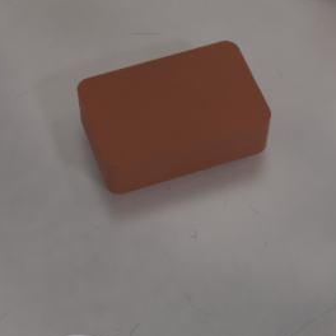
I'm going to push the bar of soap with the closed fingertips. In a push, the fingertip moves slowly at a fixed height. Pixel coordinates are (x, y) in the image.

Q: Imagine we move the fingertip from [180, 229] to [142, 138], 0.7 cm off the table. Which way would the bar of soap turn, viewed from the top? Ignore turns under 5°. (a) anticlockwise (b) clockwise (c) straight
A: b
